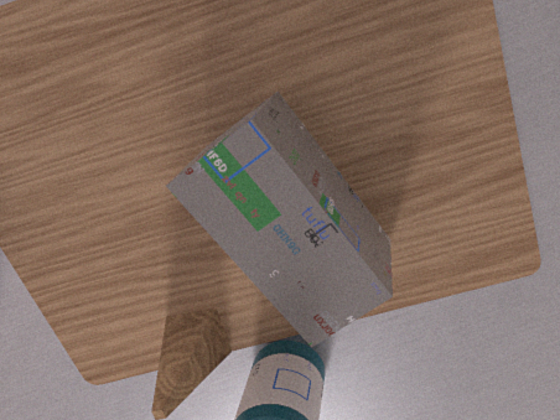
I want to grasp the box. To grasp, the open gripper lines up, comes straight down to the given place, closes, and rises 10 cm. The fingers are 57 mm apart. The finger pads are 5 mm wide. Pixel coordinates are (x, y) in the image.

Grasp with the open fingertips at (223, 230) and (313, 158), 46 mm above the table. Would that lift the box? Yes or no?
Yes
